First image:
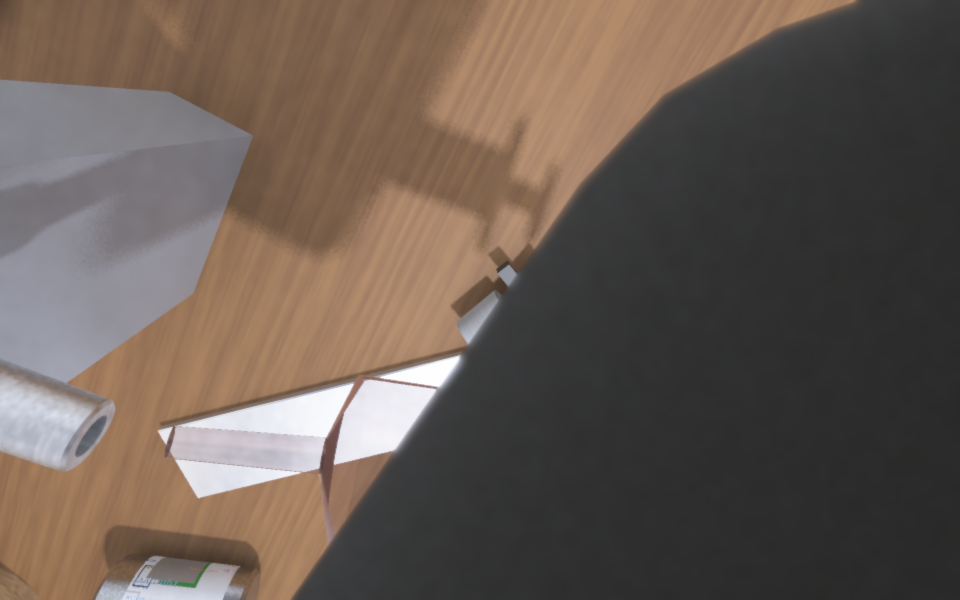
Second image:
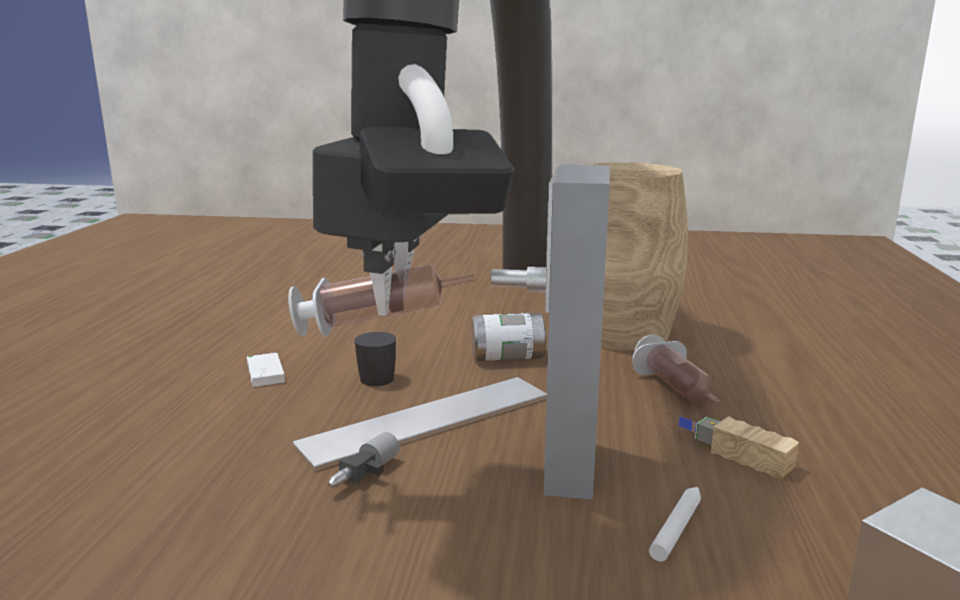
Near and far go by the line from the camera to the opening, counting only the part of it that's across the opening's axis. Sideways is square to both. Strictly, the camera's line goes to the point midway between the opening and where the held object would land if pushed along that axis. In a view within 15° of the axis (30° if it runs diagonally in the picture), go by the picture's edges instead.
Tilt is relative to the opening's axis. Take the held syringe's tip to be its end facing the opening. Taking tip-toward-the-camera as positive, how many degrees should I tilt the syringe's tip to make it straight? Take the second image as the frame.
7 degrees
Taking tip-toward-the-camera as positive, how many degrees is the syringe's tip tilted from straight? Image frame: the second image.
-7 degrees
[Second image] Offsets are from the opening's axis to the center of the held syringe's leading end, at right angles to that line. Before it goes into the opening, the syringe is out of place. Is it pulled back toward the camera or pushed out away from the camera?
Pulled back
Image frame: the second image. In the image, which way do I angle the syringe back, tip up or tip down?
Tip down
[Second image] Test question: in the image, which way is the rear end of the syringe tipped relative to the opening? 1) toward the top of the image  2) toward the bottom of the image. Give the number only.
2
